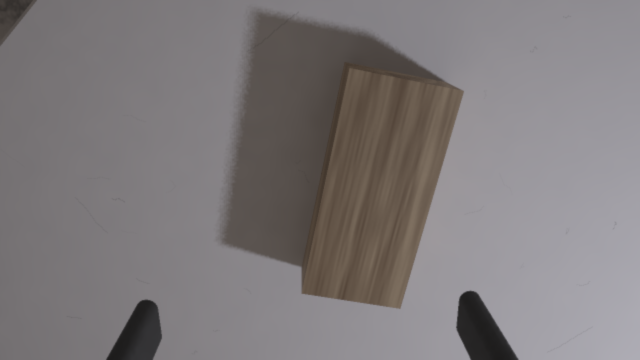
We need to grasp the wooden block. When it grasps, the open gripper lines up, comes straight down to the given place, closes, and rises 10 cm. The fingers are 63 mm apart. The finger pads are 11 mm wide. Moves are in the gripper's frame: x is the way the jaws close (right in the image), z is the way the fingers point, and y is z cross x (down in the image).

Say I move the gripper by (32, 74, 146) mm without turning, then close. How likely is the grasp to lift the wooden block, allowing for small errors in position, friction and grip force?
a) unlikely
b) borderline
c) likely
a
